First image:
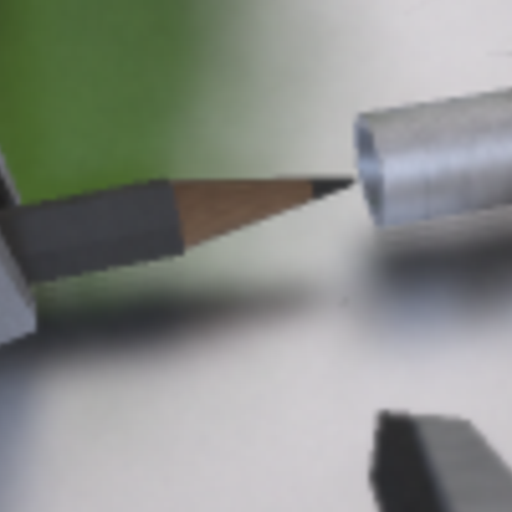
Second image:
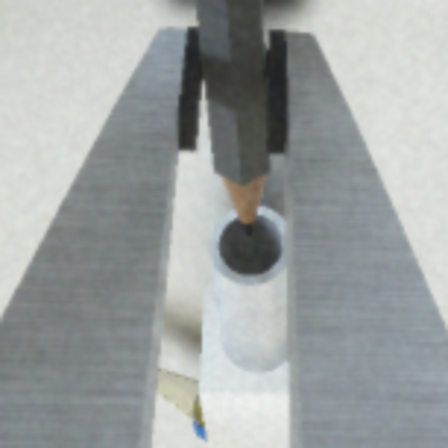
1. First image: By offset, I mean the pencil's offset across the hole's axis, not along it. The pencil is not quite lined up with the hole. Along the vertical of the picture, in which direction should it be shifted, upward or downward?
Upward

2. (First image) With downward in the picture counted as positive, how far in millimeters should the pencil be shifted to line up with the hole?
-1 mm

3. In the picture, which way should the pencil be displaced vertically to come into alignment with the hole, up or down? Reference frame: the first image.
Up

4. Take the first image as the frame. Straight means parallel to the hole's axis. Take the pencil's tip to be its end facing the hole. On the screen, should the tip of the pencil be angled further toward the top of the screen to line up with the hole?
No

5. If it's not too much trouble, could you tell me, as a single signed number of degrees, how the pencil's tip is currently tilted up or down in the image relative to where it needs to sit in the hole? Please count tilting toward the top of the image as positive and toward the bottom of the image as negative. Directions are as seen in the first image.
+1.6°

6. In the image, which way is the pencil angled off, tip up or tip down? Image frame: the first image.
Tip up
